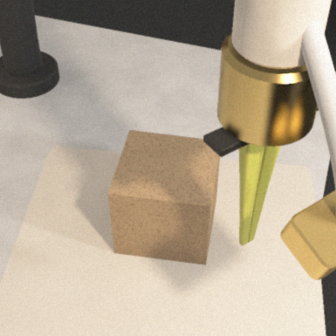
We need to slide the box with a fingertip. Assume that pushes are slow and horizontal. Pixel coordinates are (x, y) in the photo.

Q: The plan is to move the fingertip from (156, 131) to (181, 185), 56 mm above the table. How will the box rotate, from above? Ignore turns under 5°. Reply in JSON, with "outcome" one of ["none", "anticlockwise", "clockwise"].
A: {"outcome": "clockwise"}
